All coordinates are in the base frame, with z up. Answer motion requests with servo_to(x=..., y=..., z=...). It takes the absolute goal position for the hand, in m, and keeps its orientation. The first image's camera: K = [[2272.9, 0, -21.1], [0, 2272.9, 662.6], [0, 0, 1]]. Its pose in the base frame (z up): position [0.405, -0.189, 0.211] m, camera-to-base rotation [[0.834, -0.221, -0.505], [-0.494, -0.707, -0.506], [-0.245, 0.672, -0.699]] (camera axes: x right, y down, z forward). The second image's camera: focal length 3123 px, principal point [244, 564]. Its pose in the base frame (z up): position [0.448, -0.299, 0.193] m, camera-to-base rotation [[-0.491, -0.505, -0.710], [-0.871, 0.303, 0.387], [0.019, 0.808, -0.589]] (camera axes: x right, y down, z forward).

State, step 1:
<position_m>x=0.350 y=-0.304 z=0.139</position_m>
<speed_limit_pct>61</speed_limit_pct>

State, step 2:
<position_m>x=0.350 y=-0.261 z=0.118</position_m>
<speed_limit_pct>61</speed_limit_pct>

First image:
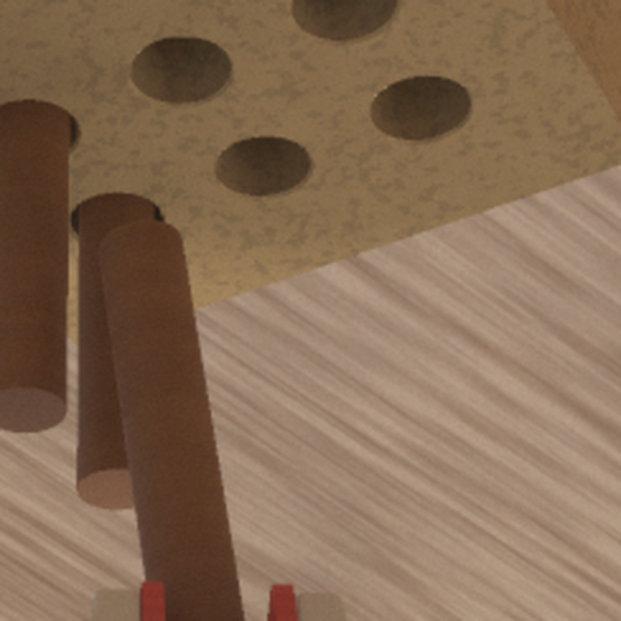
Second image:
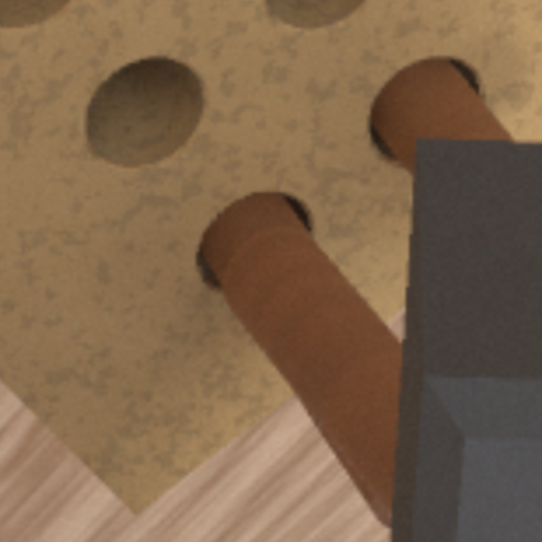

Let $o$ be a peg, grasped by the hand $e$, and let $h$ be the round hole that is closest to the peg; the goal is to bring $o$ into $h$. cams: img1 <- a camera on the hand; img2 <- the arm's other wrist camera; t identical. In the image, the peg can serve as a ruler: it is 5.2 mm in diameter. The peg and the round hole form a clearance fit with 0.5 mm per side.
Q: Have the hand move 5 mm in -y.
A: servo_to(x=0.350, y=-0.266, z=0.118)

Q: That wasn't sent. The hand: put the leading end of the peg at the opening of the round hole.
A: servo_to(x=0.353, y=-0.256, z=0.107)
